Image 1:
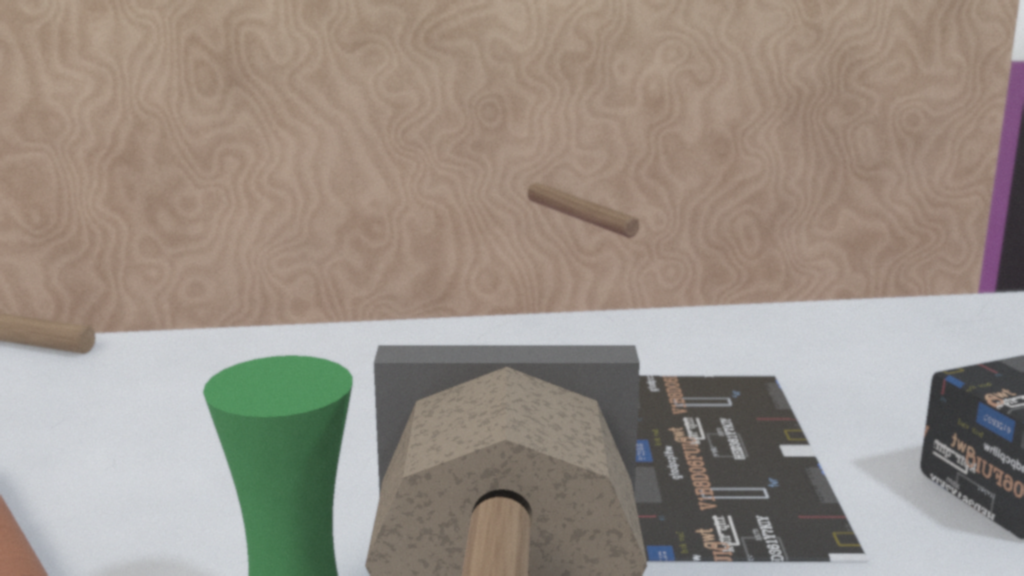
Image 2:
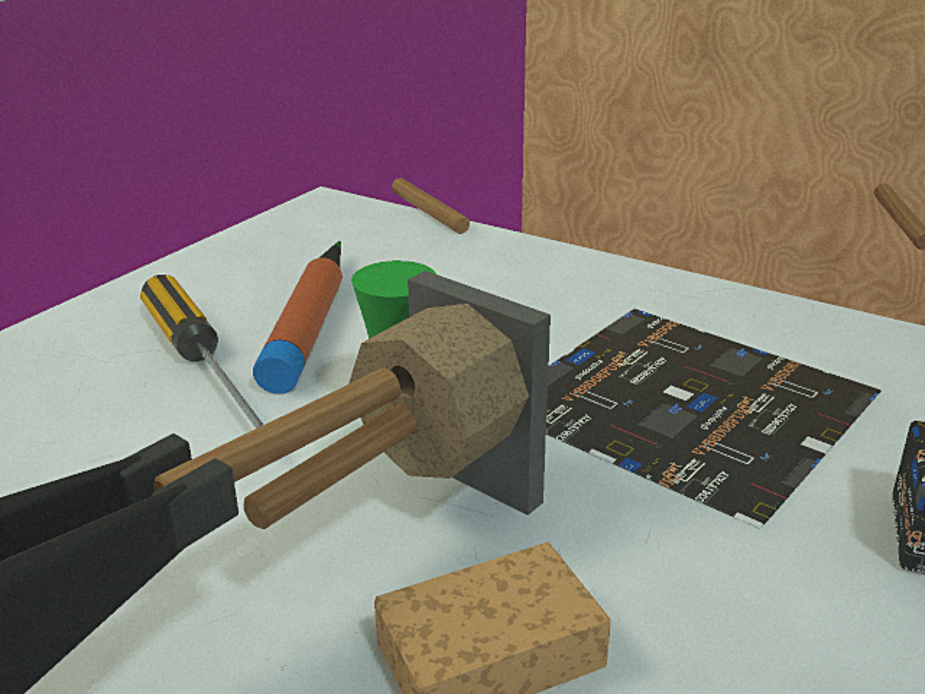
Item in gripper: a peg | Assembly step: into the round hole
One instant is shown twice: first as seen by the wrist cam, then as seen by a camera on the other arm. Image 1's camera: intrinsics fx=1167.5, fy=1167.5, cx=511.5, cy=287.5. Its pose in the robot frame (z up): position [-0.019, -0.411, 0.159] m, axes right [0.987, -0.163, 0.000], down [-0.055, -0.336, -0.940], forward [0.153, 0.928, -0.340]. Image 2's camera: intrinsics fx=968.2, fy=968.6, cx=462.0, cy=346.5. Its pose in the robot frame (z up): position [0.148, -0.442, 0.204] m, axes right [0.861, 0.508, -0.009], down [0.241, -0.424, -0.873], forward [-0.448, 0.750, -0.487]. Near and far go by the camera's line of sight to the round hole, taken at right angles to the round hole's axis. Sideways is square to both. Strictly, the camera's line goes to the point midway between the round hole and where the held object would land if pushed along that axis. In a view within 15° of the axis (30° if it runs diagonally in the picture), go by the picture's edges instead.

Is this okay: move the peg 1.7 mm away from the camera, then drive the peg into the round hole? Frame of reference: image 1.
Not yet. Swing the peg's rear end 3 degrees right, pivoting on its tip. Then make that move, and guide it straight in.
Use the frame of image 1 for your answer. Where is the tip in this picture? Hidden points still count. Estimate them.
(500, 521)
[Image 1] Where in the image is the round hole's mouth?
(502, 515)
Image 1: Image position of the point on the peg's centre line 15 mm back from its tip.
(495, 570)
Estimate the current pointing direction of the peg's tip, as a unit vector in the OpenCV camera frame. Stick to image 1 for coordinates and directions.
[0.05, -0.31, 0.95]
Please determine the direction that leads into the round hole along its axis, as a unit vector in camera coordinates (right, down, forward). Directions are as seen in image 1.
[0.00, -0.34, 0.94]
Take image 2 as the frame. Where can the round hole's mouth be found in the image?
(402, 381)
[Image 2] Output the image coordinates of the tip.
(390, 382)
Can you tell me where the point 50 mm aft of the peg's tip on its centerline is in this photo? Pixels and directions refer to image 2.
(249, 452)
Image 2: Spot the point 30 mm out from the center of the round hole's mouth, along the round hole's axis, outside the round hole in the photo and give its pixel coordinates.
(327, 425)
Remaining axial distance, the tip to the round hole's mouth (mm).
4.7 mm
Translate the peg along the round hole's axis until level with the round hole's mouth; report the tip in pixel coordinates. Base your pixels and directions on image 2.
(401, 376)
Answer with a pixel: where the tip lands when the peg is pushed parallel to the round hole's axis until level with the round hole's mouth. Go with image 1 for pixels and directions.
(501, 507)
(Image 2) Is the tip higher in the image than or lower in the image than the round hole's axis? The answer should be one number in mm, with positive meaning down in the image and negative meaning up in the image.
-1.4
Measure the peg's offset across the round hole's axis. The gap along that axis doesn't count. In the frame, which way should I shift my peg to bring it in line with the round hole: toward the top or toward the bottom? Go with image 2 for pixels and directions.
bottom
